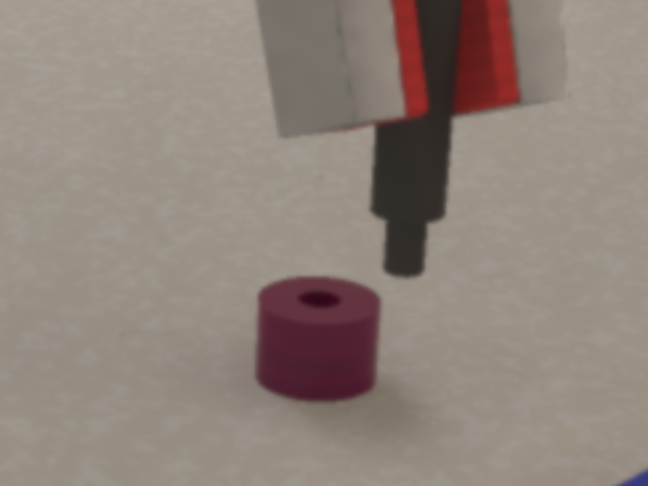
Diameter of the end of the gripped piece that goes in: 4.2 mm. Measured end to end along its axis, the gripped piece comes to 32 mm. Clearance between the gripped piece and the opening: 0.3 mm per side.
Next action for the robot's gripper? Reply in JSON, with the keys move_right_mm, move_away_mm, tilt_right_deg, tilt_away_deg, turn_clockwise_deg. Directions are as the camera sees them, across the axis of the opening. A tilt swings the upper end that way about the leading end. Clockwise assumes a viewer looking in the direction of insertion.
{"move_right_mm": -8.4, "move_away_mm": 16.2, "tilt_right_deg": 0, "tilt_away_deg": 0, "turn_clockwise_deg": 0}
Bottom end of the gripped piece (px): (403, 270)
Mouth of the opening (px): (319, 299)
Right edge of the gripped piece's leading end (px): (424, 271)
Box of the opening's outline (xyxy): [297, 290, 341, 308]
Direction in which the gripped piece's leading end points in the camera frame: [-0.04, 0.90, 0.44]
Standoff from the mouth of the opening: 10.3 mm
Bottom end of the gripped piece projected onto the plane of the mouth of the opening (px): (396, 365)
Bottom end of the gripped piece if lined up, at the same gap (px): (324, 208)
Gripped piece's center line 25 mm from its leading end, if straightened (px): (420, 25)
